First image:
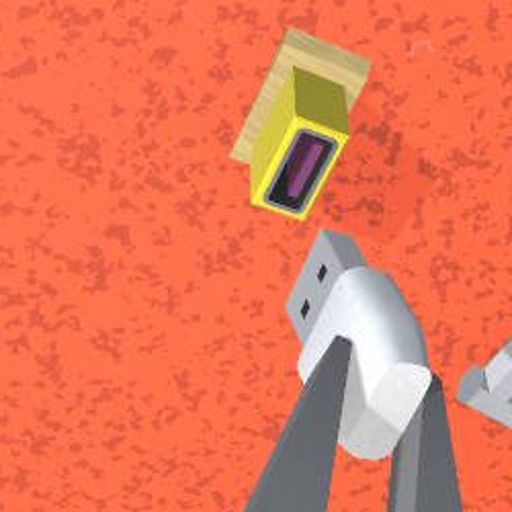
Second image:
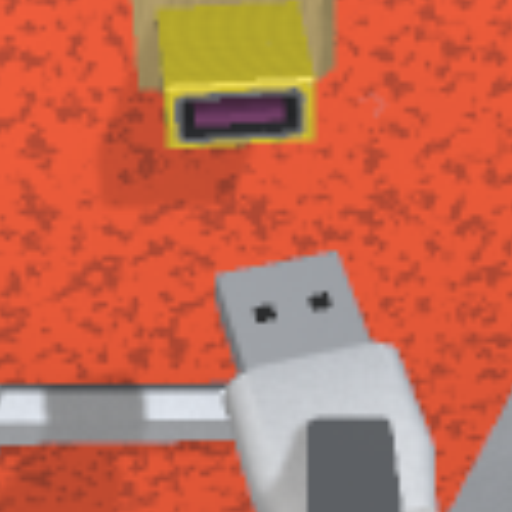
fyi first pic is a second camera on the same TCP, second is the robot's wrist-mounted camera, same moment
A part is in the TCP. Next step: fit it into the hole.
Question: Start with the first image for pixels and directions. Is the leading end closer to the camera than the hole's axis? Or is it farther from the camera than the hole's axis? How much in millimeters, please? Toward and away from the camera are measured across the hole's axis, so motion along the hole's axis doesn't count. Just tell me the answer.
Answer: 0.5 mm closer

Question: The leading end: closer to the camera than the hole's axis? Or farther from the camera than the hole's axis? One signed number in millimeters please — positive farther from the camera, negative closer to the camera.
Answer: -0.5

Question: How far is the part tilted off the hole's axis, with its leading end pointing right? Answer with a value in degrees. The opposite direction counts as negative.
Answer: -13

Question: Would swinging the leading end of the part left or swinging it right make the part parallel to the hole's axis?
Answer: right

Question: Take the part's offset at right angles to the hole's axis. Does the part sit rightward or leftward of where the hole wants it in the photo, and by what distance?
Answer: Rightward, 1.5 mm

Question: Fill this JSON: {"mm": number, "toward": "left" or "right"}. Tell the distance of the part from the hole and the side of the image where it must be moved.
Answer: {"mm": 1.5, "toward": "left"}

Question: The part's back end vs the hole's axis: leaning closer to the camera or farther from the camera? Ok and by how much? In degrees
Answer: 4° closer
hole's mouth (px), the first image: x=300, y=171
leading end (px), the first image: x=317, y=270
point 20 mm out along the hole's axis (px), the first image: x=304, y=254
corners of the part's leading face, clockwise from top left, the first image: x=320, y=226, x=352, y=234, x=315, y=312, x=283, y=306
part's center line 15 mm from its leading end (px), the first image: x=352, y=338
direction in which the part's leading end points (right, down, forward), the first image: [-0.39, -0.51, 0.77]
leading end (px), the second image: x=275, y=275
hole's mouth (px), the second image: x=240, y=115
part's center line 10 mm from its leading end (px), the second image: x=304, y=358
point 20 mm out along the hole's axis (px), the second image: x=259, y=238
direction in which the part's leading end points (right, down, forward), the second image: [-0.29, -0.76, 0.58]
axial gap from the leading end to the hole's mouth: 24.2 mm
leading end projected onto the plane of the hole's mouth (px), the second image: x=251, y=123
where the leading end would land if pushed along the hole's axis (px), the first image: x=311, y=168
